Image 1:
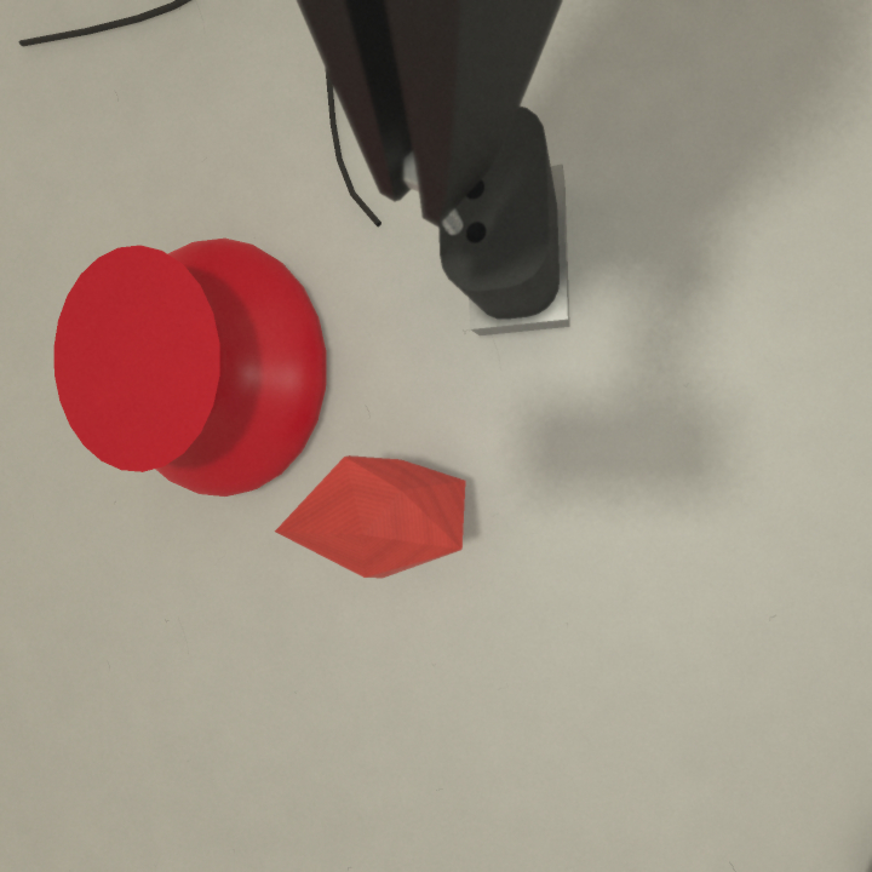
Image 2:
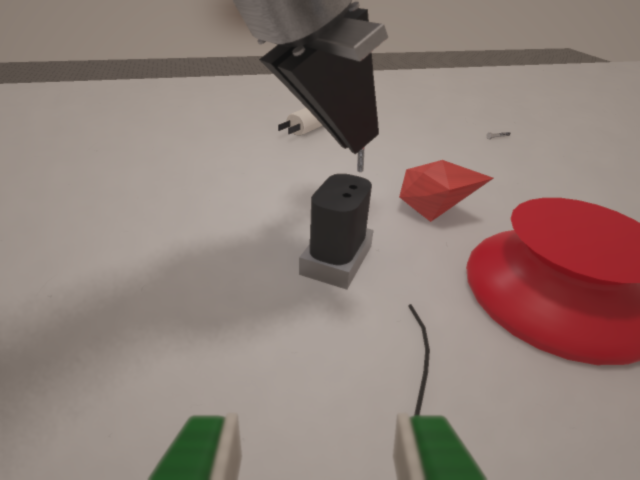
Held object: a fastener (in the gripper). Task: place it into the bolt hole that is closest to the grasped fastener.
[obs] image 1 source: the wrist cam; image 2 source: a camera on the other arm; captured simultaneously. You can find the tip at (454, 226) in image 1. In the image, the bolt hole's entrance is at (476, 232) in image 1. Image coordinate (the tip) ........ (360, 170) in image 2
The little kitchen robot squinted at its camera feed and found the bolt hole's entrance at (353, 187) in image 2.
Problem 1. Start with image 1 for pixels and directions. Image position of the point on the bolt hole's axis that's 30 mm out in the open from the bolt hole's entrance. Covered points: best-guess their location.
(437, 173)
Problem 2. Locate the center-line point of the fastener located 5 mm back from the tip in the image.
(449, 217)
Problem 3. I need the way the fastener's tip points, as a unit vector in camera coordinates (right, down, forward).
[0.27, -0.04, 0.96]
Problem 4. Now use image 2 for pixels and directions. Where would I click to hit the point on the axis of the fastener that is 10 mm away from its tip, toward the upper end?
(361, 154)
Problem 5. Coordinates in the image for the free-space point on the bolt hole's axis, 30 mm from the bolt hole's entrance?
(358, 137)
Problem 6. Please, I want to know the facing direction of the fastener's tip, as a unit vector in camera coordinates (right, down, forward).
[0.02, 0.82, 0.57]
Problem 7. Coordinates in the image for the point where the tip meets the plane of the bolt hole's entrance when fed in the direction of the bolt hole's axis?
(358, 186)
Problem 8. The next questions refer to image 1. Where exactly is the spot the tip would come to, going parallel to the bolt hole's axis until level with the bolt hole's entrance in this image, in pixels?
(465, 241)
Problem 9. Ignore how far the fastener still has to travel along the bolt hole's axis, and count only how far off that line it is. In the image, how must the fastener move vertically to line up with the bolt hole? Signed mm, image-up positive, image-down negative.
+2.0 mm
